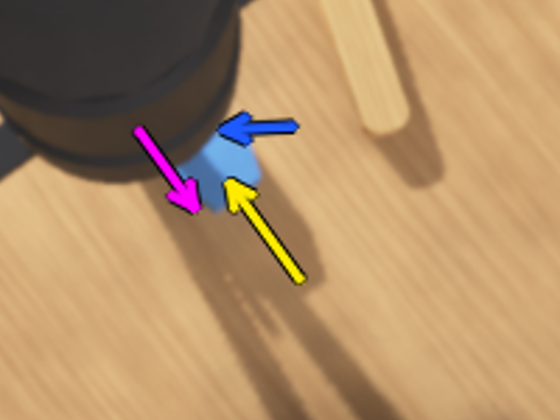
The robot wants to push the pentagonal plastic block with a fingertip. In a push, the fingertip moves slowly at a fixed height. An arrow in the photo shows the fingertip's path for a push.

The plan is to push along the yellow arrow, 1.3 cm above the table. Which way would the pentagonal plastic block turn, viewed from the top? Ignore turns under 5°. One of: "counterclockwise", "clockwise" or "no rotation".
no rotation
